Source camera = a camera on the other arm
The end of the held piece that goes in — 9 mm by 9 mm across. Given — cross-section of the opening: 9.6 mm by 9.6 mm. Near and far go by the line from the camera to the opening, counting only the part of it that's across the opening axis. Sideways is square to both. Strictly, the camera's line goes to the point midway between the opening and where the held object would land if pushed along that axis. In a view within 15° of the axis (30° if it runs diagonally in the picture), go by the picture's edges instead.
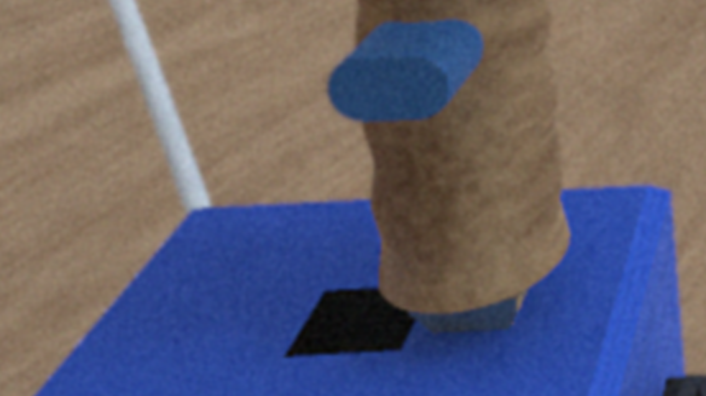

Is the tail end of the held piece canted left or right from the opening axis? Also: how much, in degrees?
1° right
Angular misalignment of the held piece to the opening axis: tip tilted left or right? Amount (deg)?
1° left
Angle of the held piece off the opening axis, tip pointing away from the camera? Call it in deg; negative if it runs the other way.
-4
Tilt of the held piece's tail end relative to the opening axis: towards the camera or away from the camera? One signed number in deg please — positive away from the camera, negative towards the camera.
4
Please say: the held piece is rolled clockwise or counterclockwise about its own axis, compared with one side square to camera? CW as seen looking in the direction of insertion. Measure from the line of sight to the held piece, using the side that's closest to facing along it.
Clockwise
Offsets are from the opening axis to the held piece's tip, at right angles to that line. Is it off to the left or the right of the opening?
right
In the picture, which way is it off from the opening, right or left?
right
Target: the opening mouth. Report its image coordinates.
[361, 319]
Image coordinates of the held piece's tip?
[481, 311]
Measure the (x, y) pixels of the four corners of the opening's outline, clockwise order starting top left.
[324, 289], [434, 283], [401, 350], [282, 357]
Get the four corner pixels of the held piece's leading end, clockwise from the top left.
[455, 293], [528, 290], [509, 329], [432, 333]
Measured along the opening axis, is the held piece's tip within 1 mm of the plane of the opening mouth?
Yes
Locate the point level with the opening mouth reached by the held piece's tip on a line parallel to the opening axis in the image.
[482, 315]
